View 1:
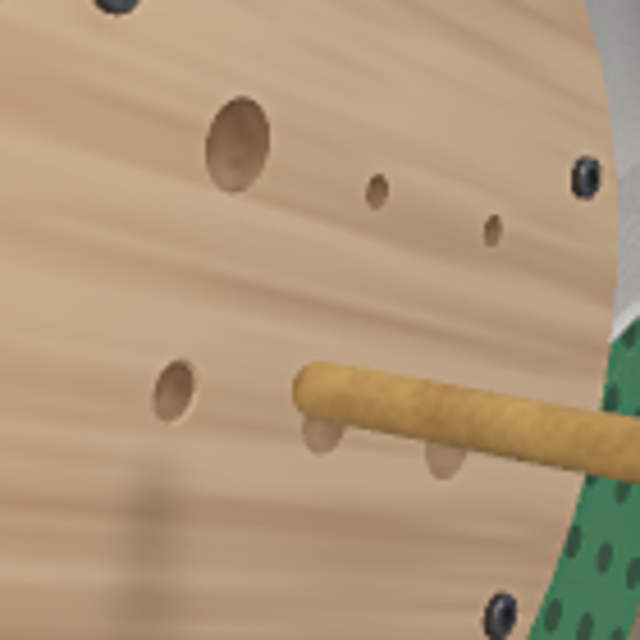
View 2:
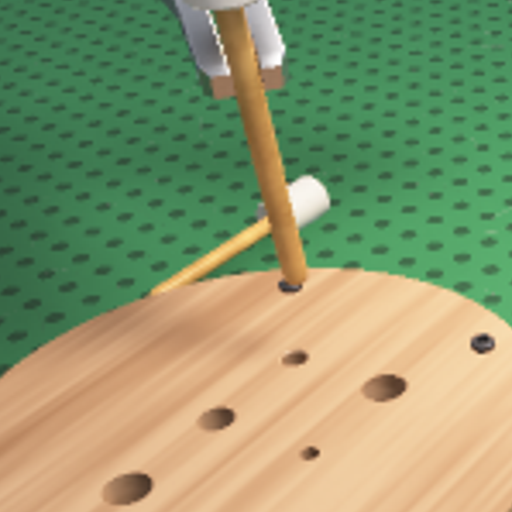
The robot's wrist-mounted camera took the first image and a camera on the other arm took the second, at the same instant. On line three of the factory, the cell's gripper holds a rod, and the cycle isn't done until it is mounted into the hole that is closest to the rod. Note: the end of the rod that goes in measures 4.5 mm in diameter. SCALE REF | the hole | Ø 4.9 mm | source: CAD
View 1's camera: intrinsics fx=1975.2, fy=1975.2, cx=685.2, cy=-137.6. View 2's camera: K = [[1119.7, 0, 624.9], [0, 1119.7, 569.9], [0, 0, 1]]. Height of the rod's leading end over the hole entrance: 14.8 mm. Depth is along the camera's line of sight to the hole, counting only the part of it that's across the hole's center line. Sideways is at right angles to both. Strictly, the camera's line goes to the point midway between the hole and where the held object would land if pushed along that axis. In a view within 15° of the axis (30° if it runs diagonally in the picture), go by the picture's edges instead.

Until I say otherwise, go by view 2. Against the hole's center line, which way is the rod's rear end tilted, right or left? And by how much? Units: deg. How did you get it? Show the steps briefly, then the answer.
Leading end at [297, 283]
30 mm back along its center line: [256, 120]
If it were straight, that would be at [256, 120]
The difference has a component of 0.0 px left
At about 6.32 px/mm, that's 0.0 / 6.32 = 0.0 mm
Its rear end leans asin(0.0 / 30) = 0° that way
=> 0°
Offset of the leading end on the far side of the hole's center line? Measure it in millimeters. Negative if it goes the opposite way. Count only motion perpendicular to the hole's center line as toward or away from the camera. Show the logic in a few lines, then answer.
View 2: leading end at [297, 283], hole at [293, 357]
View 1: leading end at [298, 386], hole at [177, 393]
Let g be the gap along the axis, d the offset away from view 2's camera, and s the offset to the right in view 2
s ≈ 4.1 mm
In view 2 it looks 12.7 mm out along the axis: 0.84 g + 0.54 d - 0.01 s = 12.7
In view 1 it looks 9.0 mm out along the axis: 0.76 g - 0.43 d - 0.49 s = 9.0
Solving: g = 14.8 mm, d = 0.6 mm
=> 0.6
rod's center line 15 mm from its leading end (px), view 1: [453, 415]
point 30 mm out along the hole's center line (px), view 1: [472, 452]
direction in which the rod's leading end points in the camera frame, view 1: [-0.88, -0.03, 0.48]
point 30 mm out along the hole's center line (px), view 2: [254, 210]
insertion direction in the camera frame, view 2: [0.02, 0.70, 0.71]
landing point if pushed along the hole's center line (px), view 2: [315, 352]
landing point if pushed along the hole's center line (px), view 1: [158, 359]
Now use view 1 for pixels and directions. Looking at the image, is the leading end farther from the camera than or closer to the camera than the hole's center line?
closer
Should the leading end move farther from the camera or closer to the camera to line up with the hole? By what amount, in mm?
3.3 mm farther
